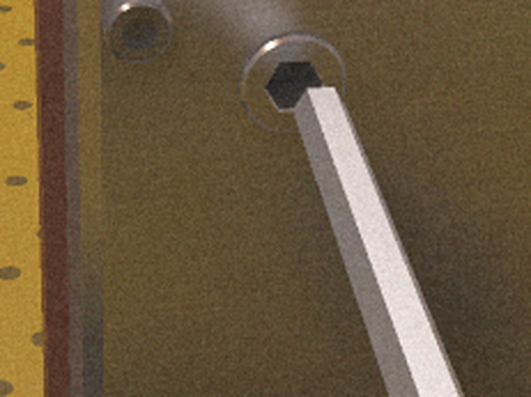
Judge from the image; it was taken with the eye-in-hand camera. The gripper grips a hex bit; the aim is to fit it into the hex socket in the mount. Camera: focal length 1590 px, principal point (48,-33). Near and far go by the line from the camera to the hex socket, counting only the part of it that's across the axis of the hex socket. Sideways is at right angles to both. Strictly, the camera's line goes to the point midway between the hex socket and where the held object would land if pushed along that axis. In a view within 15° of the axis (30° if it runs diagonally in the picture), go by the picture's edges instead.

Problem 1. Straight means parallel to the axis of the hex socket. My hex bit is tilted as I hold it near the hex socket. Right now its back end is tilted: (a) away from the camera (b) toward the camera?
b
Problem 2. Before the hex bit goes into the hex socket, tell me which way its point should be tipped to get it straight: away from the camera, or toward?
Toward
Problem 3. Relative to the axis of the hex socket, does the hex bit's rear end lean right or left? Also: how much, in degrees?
5 deg left
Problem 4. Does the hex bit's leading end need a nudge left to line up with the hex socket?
yes
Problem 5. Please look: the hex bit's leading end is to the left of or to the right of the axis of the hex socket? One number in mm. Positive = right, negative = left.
1.0
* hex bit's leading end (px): (319,107)
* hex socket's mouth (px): (294,86)
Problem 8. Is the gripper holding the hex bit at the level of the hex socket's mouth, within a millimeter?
no
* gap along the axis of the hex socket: 5.8 mm
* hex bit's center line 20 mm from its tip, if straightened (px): (383,213)
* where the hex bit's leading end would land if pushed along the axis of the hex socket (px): (303,81)
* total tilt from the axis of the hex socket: 6 deg
